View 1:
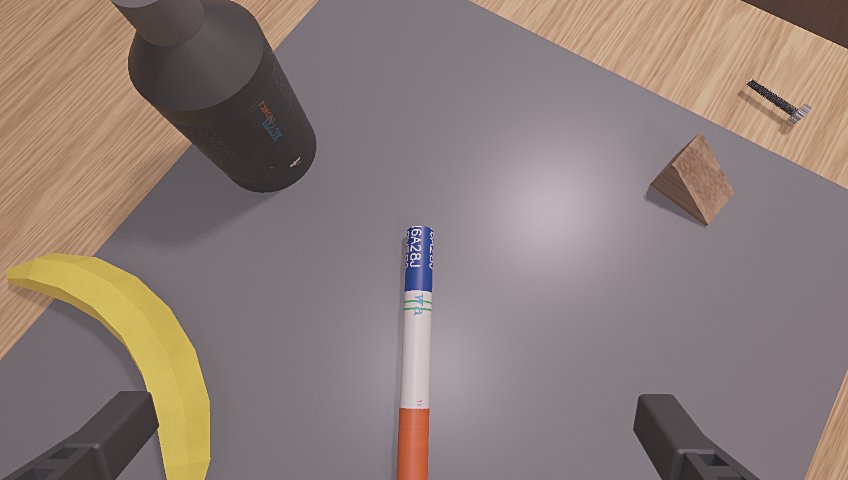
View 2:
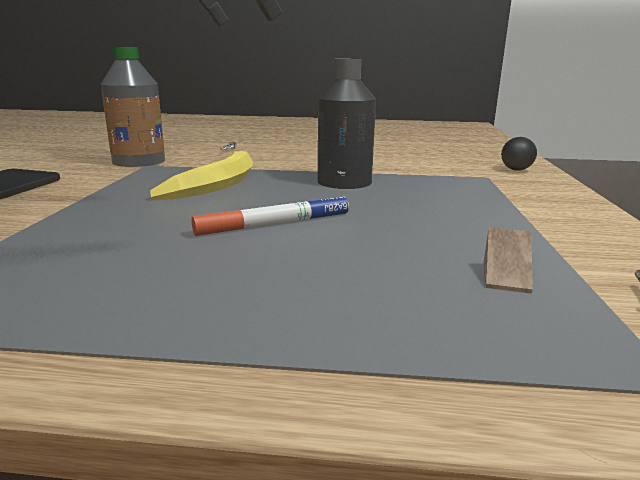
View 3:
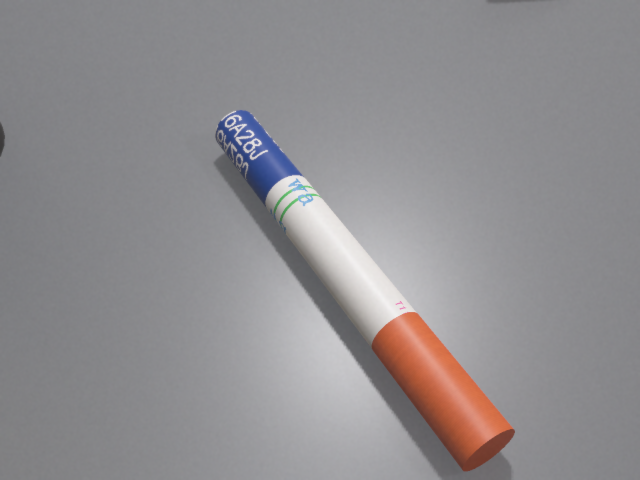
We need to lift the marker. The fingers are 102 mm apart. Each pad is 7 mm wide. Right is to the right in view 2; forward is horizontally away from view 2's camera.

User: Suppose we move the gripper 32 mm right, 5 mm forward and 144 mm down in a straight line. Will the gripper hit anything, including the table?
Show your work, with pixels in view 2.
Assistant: Path of the gripper's tip: (246, 20) to (291, 206)
Height above the table: 162 mm to 18 mm
Nothing is in the way.
Answer: No.
